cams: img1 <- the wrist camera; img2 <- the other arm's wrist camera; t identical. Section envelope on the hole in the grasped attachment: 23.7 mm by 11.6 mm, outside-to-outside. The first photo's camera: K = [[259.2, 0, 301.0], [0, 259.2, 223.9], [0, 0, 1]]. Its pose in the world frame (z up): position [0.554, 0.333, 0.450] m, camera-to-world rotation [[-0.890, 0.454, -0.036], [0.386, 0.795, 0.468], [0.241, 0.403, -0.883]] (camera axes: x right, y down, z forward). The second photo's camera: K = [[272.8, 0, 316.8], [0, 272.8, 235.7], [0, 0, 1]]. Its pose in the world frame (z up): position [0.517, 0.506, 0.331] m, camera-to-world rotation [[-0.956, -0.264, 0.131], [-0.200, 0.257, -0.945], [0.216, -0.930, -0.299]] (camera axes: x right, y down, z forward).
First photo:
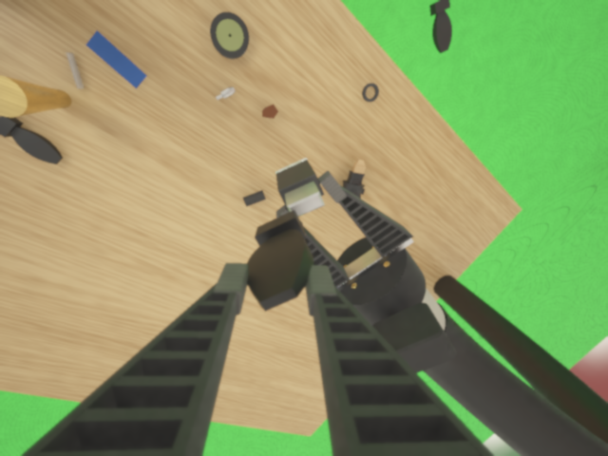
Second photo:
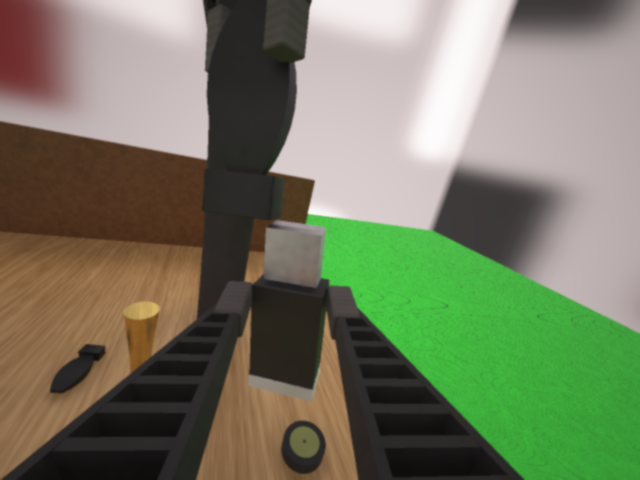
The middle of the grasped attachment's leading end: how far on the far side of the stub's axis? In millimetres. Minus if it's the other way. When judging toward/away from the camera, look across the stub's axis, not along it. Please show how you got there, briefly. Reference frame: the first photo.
The first photo: leading end at [280, 228], stub at [306, 206]
The second photo: leading end at [243, 214], stub at [297, 225]
Let g be the gap along the axis, d the offset away from the first photo's camera, and s the offset to the right in the first photo
s ≈ -19.0 mm
In the first photo it looks 7.6 mm out along the axis: 0.41 g + 0.9 d + 0.13 s = 7.6
In the second photo it looks 2.4 mm out along the axis: 0.97 g - 0.21 d - 0.11 s = 2.4
Solving: g = 2.5 mm, d = 10.1 mm
=> 10.1

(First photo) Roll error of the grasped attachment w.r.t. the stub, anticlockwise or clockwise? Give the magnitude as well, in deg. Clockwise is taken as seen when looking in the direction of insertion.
anticlockwise, 1°

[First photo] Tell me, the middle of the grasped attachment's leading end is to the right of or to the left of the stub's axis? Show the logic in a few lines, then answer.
Leading end at [280, 228], stub at [306, 206]
Gap along the axis ≈ 2.5 mm
Pushed straight on, it lands at [280, 226]
Its miss has a component of 29.5 px to the left
Scale that way ≈ 1.55 px/mm
Offset = 29.5 / 1.55 = 19.0 mm
=> left

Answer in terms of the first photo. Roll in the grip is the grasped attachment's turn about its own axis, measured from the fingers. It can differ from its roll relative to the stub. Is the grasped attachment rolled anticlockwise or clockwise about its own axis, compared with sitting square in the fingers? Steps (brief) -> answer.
Across its leading end, its midline runs from [261, 236] to [299, 219]
Square in the fingers, that would run from [259, 227] to [301, 229]
So it's rolled about 29° anticlockwise
=> anticlockwise

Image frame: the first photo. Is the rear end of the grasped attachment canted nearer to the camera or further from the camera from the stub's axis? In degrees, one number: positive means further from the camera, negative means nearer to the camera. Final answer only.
-8

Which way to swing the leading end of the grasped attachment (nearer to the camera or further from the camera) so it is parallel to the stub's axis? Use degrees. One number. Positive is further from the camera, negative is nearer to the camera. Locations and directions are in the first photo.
-8

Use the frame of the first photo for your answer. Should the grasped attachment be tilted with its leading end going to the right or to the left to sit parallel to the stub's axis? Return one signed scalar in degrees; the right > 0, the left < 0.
-2
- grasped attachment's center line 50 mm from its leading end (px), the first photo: [279, 266]
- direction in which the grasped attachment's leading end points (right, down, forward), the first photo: [-0.06, -0.34, 0.94]
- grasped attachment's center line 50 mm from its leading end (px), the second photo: [253, 80]
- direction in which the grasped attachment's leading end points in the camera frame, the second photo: [-0.12, 0.98, 0.14]
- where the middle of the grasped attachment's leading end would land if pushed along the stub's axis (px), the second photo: [243, 221]

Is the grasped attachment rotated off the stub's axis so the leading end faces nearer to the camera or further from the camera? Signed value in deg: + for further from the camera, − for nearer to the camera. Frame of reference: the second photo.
-7

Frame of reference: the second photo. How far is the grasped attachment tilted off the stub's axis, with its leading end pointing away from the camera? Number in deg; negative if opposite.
-7
